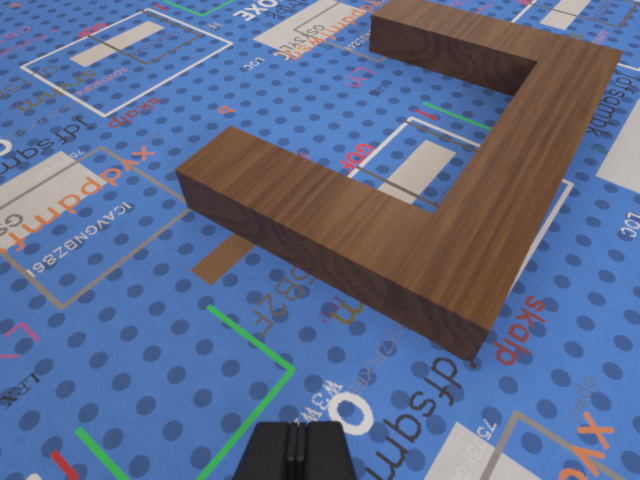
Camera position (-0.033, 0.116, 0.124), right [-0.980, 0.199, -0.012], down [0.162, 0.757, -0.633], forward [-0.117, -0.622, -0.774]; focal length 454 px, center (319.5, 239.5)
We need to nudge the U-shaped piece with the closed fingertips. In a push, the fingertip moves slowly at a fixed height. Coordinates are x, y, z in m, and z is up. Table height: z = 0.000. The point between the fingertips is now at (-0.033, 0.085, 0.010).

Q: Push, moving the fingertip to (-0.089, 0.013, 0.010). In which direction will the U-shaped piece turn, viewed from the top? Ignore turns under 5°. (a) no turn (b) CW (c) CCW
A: a
